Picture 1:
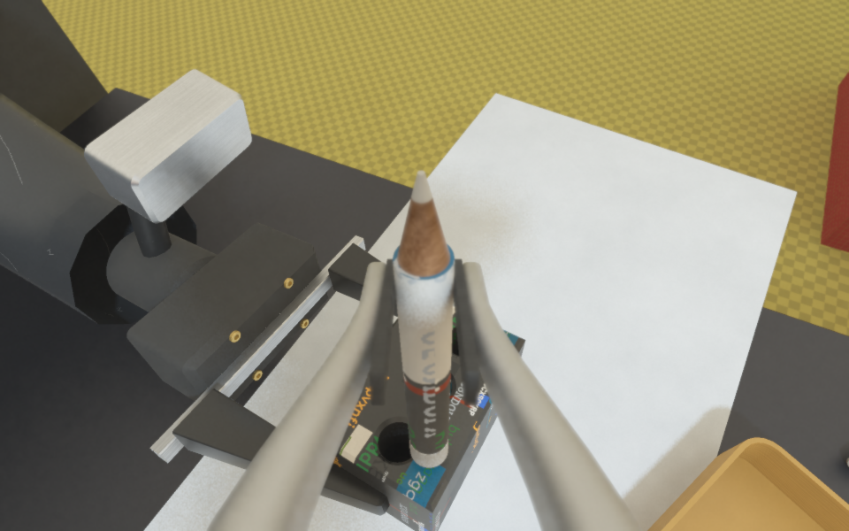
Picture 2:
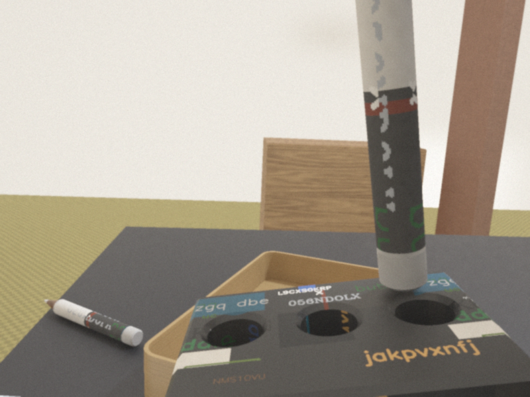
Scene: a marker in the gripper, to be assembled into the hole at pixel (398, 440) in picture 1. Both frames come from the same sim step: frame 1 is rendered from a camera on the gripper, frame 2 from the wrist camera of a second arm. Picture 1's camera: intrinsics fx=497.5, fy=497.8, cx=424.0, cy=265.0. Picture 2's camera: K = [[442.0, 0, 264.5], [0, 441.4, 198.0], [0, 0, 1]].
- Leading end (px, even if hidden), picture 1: (429, 450)
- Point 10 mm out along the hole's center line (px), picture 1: (396, 427)
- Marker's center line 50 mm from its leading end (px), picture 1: (426, 366)
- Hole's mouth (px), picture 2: (424, 307)
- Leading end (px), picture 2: (403, 282)
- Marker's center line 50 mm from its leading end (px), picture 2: (389, 94)
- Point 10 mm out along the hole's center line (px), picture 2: (422, 270)
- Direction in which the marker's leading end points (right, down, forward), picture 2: [0.15, 0.95, 0.26]
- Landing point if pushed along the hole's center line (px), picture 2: (403, 288)
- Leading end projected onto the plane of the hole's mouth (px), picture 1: (429, 452)
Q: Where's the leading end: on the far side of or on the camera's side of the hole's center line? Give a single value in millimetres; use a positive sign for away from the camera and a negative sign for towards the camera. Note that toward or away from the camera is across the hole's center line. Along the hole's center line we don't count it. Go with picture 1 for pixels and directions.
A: -5
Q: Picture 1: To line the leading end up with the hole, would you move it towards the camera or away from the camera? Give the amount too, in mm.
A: Away, 5 mm
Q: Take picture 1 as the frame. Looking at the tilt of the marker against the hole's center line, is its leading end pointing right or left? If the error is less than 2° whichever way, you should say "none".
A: none
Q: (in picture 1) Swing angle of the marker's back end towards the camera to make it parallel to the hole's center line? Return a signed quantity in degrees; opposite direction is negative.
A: +2
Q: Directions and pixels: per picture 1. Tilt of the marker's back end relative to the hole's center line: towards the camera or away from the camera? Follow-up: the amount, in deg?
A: Away, 2°
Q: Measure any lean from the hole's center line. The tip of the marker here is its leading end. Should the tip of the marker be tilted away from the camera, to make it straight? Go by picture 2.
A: No
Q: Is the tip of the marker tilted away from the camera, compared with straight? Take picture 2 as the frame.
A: Yes
